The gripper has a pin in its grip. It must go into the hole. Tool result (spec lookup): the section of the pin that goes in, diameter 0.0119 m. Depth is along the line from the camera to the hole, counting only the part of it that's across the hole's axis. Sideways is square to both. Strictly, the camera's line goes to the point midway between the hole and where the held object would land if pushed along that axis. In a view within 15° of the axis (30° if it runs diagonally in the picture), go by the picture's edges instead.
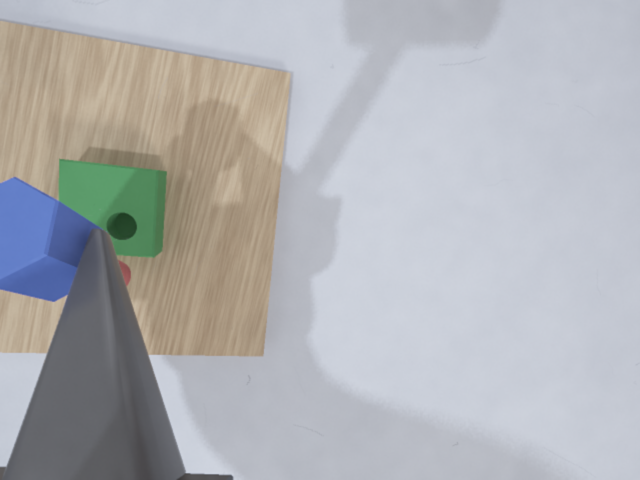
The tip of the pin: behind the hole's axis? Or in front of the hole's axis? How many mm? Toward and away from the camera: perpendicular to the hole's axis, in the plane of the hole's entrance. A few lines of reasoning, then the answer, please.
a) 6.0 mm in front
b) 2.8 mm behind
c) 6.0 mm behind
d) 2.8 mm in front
Tip at x=113, y=277, hole at x=121, y=226
Gap along the axis ≈ 43.8 mm
Pushed straight in, it lands at x=146, y=254
Its miss has a component of 6.3 px toward the viewer
Scale that way ≈ 2.25 px/mm
Offset = 6.3 / 2.25 = 2.8 mm
Answer: d

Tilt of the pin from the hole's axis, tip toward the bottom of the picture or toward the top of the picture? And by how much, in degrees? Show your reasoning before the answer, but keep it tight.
Tip at x=113, y=277
30 mm back along its center line: x=58, y=253
If it were straight, that would be at x=74, y=304
The difference has a component of 54.1 px toward the top of the picture
At about 3.79 px/mm, that's 54.1 / 3.79 = 14.3 mm
Its back end leans asin(14.3 / 30) = 28° that way, so its tip points toward the bottom of the picture
Answer: 28 degrees down

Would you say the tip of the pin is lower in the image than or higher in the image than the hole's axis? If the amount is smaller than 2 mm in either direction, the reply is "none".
Lower
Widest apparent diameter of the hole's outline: 31 px
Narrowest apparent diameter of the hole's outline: 27 px
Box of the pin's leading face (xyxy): [96, 261, 131, 294]
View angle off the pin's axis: 30 degrees
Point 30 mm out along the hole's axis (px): x=95, y=235
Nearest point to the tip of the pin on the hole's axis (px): x=79, y=240
